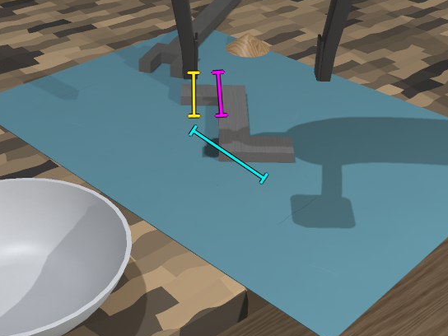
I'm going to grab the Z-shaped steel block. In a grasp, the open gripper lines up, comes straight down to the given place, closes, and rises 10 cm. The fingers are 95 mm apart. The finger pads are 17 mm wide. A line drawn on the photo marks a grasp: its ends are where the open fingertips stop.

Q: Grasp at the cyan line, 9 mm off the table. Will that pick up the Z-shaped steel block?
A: No
